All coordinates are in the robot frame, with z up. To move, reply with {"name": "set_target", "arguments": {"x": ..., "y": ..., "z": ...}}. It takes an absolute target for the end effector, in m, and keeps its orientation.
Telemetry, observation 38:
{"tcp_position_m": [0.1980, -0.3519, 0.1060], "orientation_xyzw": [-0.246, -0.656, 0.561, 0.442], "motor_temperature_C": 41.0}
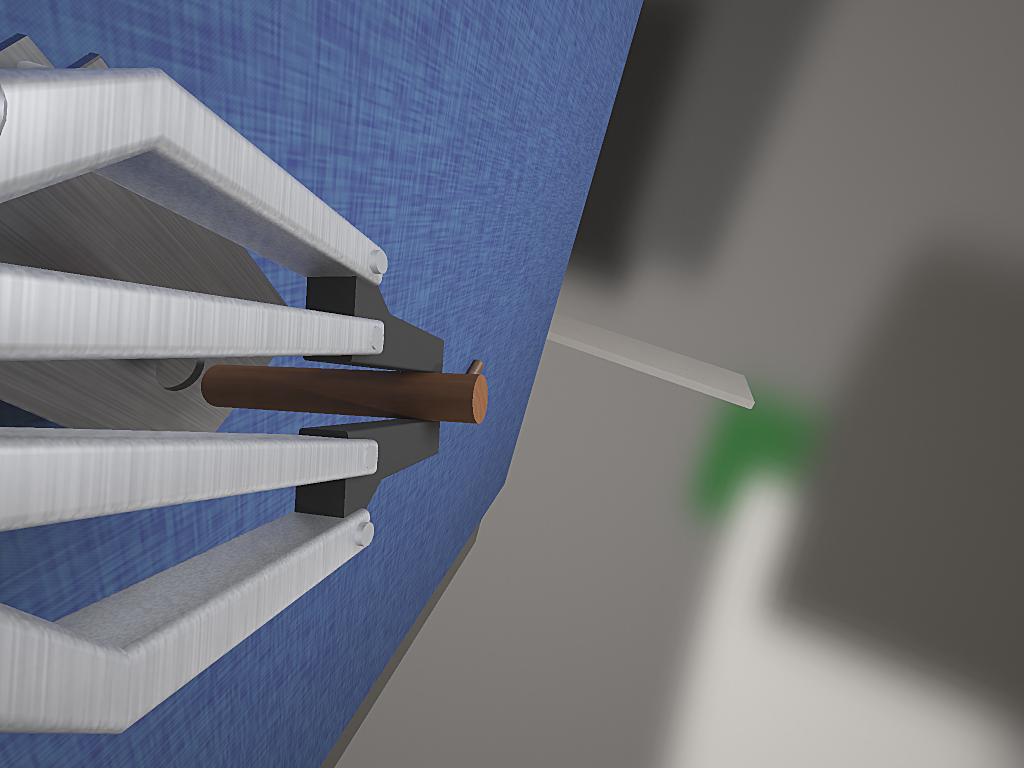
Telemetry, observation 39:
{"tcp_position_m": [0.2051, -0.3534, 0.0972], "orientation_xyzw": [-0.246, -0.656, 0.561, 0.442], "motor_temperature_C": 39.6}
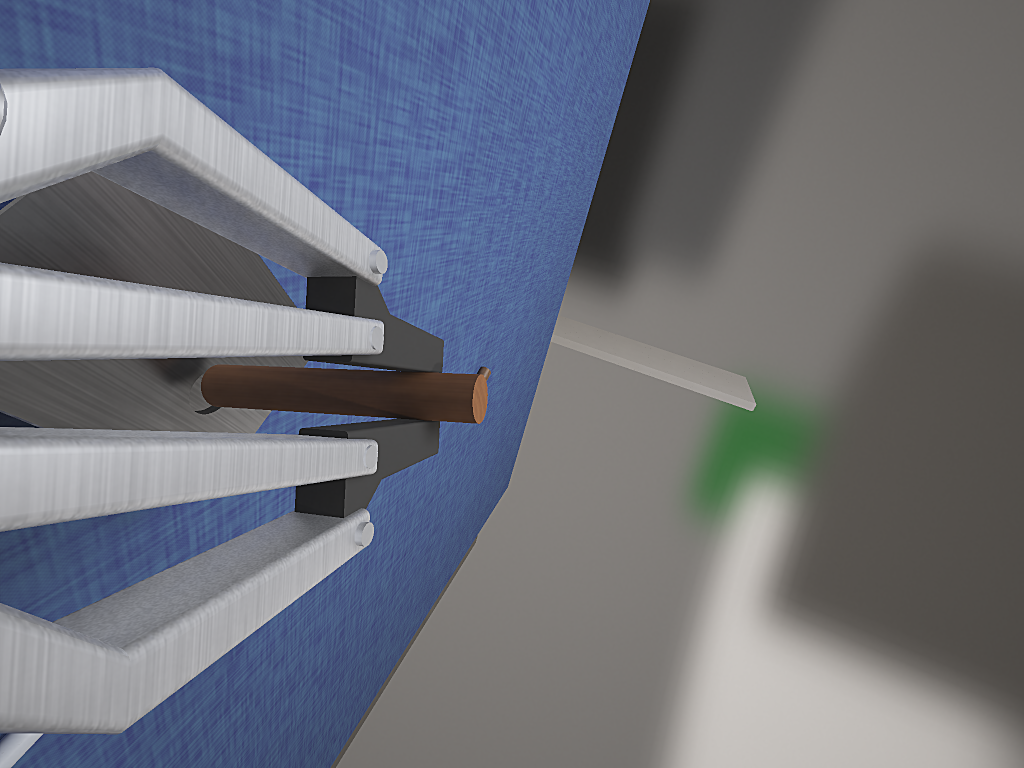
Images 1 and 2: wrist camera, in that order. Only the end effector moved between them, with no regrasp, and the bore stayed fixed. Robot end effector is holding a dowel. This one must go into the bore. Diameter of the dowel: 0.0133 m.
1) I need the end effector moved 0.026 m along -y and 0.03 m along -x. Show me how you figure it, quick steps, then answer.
Now at [0.2051, -0.3534, 0.0972]
Move by [-0.0300, -0.0260, 0.0000]
x: 0.2051 - 0.0300 = 0.1751
y: -0.3534 - 0.0260 = -0.3794
z: 0.0972 + 0.0000 = 0.0972
So: {"name": "set_target", "arguments": {"x": 0.1751, "y": -0.3794, "z": 0.0972}}

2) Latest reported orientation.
[-0.246, -0.656, 0.561, 0.442]

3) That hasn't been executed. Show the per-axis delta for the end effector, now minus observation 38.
[0.0071, -0.0015, -0.0088]
